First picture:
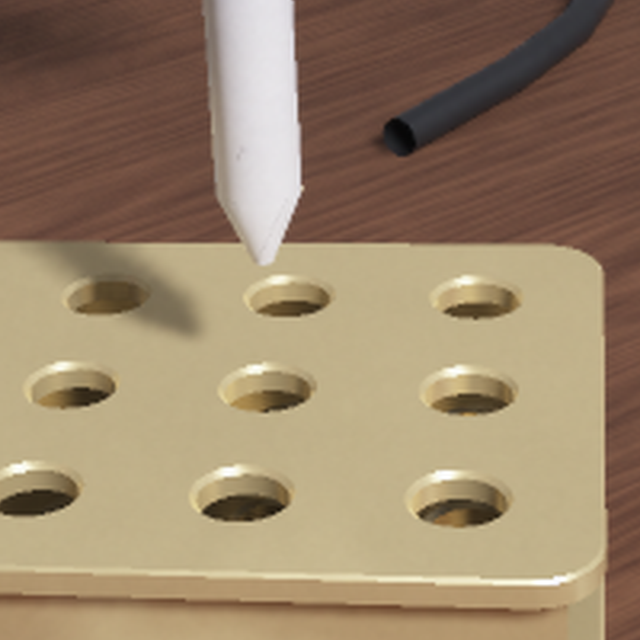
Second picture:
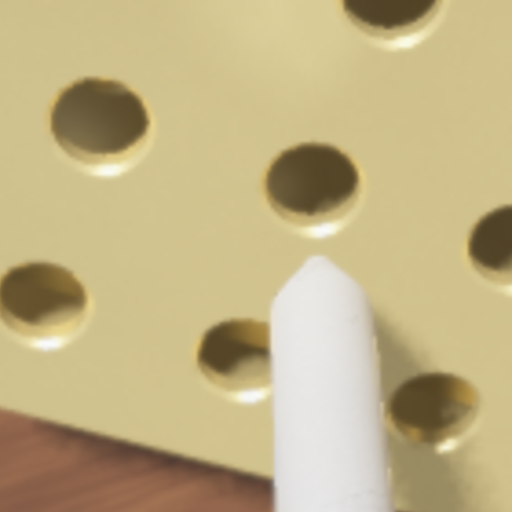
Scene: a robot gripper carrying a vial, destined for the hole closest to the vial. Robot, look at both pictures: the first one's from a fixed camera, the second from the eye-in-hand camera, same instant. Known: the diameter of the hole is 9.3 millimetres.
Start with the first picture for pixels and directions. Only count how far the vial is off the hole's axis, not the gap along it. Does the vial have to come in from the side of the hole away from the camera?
No

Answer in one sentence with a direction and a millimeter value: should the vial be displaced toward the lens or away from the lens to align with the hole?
It should be displaced 1.3 mm away from the lens.
